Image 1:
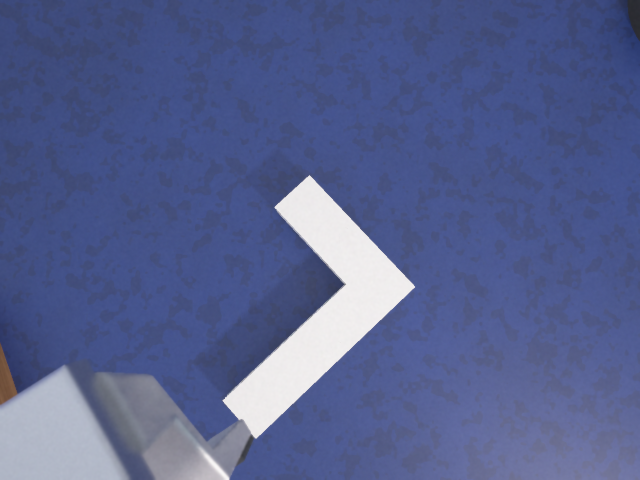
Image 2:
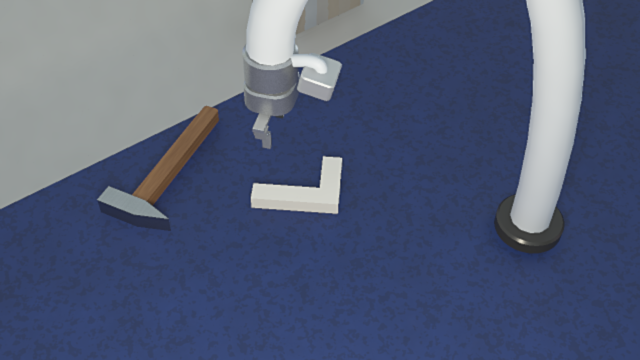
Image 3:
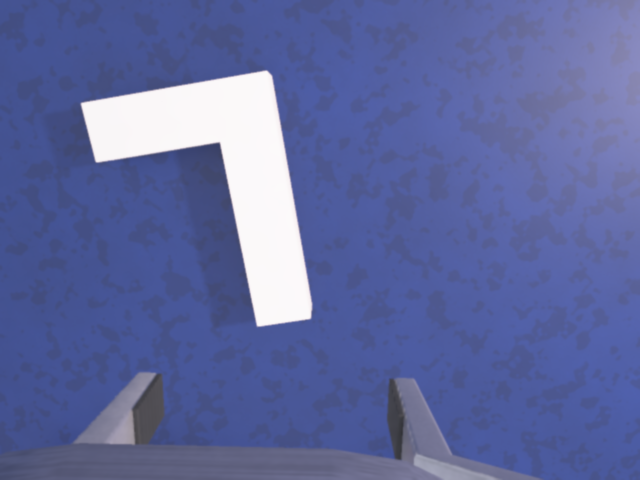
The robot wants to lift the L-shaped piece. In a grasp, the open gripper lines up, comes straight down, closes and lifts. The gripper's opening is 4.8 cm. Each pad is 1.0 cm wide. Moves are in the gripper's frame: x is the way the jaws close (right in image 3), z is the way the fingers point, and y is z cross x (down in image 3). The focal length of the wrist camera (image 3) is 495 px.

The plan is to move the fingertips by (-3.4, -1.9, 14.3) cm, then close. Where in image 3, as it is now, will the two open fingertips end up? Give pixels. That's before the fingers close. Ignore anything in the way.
(186, 205) and (284, 207)

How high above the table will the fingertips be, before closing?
1.1 cm

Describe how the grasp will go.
A finger hits the L-shaped piece on the way in.
